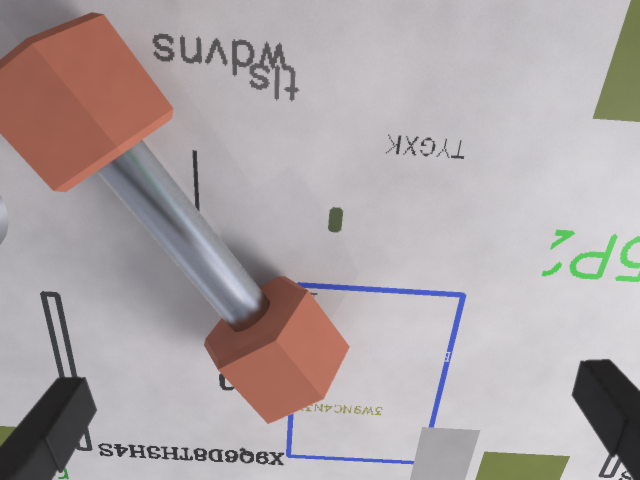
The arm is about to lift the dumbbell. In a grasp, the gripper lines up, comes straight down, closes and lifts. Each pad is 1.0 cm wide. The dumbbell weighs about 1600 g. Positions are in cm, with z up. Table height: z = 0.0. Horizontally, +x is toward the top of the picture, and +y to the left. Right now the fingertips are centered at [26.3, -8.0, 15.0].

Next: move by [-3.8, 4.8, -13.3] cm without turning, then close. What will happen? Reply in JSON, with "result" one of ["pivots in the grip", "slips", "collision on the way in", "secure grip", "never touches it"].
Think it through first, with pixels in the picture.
Open fingertips: [127, 260] and [337, 251]
Their height above the table: 1.7 cm
Way in: clear.
The fingers overlap it by 2.4 cm from their tips.
Width at the pads: 3.3 cm
Once gripped, the pads press on it about 30° from head-on.
Weight: about 1600 g
Center of mass: [190, 241], 1.7 cm horizontally from the middle of where it's gripped
That's more twist than the pads can resist.
Answer: {"result": "pivots in the grip"}

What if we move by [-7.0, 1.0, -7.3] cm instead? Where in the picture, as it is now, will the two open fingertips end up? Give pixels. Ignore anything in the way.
[178, 391] and [431, 382]

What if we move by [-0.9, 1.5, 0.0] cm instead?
[36, 421] and [500, 407]
